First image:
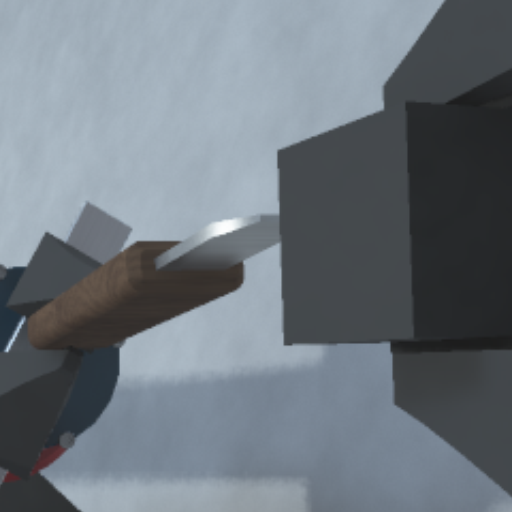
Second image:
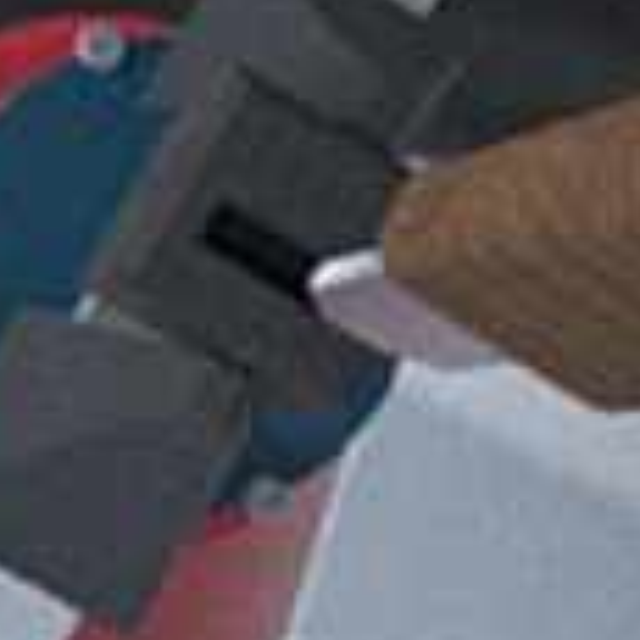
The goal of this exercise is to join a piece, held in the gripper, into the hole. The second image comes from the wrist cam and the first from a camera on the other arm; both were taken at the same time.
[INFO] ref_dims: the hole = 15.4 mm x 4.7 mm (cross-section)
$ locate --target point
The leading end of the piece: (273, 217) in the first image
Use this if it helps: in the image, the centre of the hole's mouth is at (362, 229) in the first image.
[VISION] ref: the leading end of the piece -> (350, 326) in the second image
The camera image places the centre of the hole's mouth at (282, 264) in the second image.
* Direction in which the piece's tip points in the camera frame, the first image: [0.30, -0.13, -0.95]
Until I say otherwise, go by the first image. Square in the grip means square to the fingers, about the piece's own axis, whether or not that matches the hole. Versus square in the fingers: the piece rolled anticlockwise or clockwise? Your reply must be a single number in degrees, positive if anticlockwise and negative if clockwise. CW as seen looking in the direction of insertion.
-31
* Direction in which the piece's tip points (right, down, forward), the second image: [-0.40, 0.04, 0.92]
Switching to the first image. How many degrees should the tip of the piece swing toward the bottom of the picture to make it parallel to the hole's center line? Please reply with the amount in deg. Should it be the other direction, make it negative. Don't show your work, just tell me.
7
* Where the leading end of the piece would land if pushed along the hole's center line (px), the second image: (284, 331)
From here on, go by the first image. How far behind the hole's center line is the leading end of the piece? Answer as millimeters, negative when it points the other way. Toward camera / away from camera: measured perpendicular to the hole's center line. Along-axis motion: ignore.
4.2
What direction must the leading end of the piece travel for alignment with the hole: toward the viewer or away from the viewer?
Toward
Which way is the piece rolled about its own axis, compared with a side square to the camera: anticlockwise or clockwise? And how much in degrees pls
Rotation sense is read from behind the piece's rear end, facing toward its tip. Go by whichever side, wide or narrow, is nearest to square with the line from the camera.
27° anticlockwise
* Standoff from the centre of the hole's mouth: 26.3 mm
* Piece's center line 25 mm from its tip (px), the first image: (209, 253)
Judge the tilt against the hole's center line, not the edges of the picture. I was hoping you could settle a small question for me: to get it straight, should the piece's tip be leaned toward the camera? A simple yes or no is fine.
No
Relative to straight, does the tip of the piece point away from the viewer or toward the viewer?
toward
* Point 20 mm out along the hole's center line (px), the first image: (278, 247)
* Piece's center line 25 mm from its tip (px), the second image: (467, 302)
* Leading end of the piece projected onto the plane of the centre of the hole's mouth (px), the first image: (382, 188)
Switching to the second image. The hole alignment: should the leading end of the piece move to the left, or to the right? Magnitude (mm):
0.2 mm left
